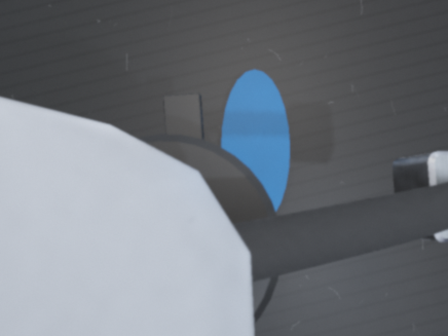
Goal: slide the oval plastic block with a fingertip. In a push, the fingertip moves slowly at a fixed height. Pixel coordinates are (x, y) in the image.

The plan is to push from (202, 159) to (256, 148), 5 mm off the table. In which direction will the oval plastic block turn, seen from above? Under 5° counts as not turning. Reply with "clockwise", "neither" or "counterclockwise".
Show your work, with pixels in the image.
In the image, it goes mostly right.
The center of mass is at (255, 148).
The push's line passes through the center of mass.
Pushing right, through the center of mass, slides it with almost no turn.
Answer: neither
